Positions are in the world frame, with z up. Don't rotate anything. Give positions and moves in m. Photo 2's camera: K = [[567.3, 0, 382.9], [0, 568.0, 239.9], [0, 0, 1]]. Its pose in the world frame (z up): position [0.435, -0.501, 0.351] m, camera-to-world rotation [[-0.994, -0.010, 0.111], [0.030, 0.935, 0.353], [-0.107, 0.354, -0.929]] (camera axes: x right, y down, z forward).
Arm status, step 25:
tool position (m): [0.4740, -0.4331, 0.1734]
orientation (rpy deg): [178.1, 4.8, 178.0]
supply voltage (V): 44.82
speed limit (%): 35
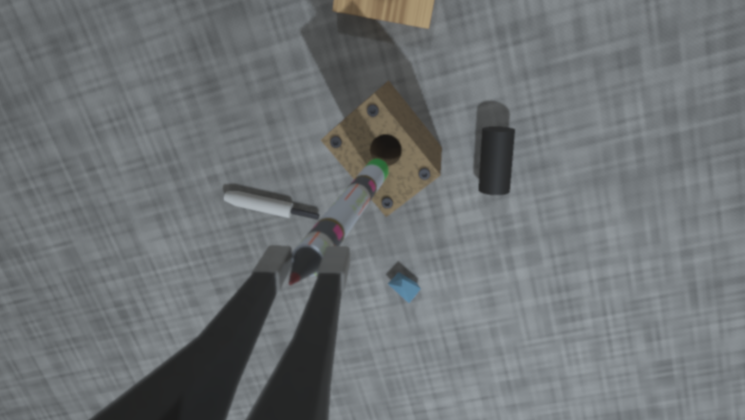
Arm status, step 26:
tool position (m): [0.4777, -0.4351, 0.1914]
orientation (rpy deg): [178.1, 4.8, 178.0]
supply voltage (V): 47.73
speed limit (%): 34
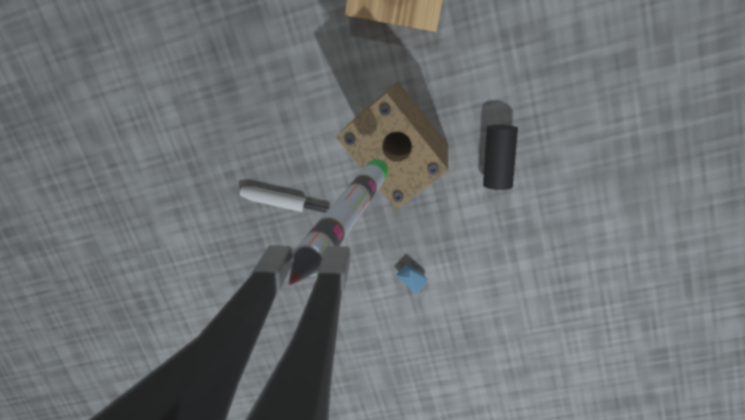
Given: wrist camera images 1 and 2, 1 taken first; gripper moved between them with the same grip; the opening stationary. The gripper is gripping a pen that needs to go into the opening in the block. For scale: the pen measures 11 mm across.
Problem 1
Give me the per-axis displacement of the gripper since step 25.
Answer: [0.0037, -0.0020, 0.0180]
